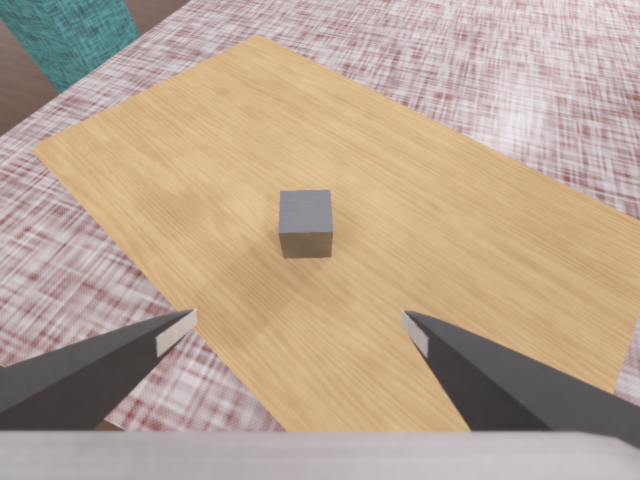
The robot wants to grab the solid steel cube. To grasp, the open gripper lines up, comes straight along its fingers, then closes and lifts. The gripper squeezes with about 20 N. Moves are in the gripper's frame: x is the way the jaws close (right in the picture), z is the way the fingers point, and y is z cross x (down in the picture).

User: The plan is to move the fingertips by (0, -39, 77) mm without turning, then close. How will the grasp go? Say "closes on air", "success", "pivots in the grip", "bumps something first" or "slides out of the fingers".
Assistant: success

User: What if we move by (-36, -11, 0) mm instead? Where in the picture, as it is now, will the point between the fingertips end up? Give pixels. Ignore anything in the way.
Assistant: (228, 295)

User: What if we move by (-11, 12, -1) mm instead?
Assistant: (277, 340)

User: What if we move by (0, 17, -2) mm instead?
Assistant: (298, 351)

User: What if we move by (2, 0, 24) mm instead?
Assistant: (304, 304)

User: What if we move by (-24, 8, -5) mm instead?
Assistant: (250, 336)

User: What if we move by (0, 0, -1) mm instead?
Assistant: (298, 317)

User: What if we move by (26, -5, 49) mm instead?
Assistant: (341, 286)

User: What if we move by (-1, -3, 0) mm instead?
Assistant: (297, 310)
